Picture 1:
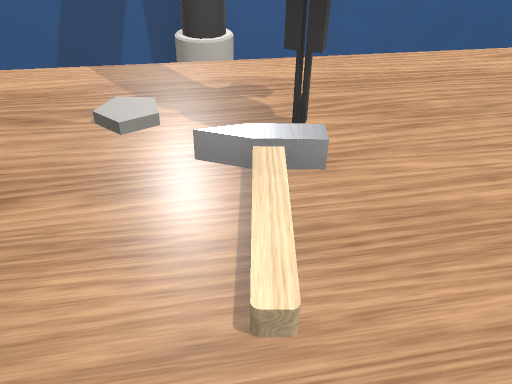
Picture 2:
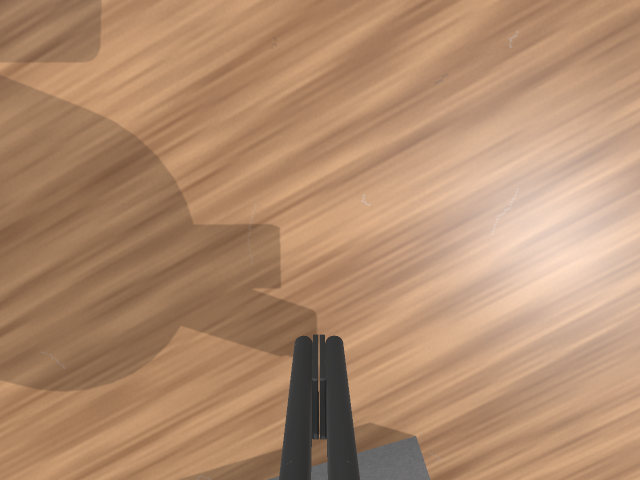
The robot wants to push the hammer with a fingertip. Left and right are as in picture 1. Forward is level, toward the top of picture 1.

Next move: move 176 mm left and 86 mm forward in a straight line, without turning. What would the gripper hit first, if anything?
Nothing
